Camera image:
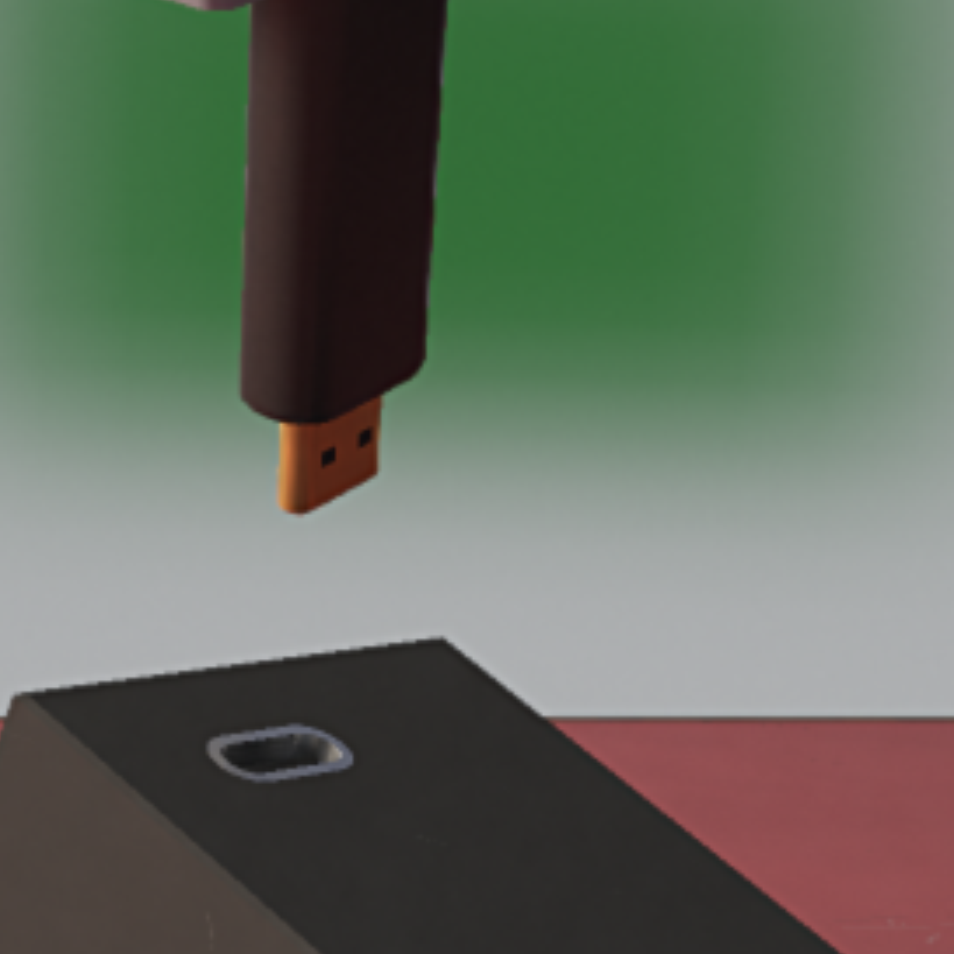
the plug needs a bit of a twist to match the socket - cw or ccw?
cw
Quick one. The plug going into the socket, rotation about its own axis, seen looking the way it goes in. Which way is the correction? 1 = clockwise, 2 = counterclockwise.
1
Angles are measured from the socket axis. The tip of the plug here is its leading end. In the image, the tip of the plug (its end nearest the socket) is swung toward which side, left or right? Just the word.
right
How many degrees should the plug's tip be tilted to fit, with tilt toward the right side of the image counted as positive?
-16°
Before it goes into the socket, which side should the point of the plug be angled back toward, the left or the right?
It should be angled back toward the left.
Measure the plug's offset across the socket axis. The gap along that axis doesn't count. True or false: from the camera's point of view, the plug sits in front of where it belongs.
False
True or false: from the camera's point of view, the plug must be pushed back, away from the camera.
False
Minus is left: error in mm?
-3.0 mm
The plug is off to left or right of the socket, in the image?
Left
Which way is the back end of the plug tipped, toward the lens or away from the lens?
Toward the lens
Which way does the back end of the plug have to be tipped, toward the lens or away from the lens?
Away from the lens
